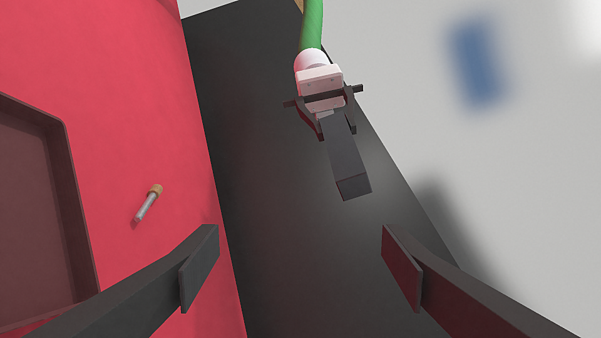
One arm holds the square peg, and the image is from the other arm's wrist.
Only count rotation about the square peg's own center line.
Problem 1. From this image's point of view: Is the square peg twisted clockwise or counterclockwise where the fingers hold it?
Counterclockwise
